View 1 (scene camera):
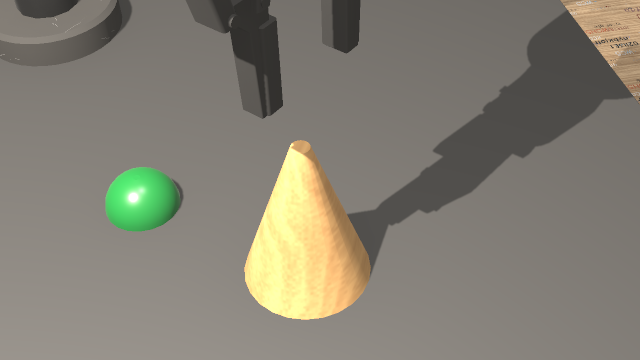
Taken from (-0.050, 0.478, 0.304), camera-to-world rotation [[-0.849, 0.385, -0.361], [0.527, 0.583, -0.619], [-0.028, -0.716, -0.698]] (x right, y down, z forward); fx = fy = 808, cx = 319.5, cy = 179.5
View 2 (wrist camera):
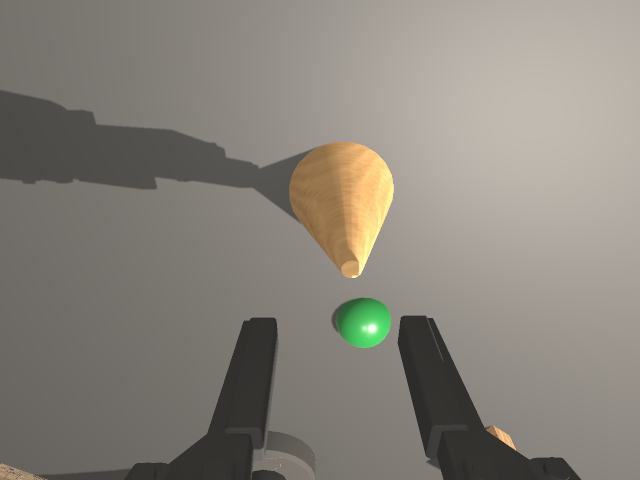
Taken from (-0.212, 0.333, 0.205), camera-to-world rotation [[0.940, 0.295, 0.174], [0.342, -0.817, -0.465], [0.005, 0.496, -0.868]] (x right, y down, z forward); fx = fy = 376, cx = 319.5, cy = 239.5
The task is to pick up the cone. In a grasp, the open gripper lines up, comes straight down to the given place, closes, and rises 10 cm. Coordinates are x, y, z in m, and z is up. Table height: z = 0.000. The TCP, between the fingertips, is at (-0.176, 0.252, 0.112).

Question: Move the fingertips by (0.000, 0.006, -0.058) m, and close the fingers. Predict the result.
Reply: It's held firmly, and lifts cleanly.

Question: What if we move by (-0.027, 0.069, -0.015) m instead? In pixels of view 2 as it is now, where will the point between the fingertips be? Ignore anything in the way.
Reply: (335, 83)

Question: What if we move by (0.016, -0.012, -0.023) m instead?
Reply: (362, 320)

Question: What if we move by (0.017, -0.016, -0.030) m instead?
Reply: (359, 316)

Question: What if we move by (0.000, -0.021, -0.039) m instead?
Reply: (317, 302)

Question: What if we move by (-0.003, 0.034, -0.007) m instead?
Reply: (370, 232)

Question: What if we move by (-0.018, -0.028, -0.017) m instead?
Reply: (268, 340)

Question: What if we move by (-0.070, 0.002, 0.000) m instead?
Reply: (121, 266)

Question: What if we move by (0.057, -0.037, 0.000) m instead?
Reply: (436, 430)
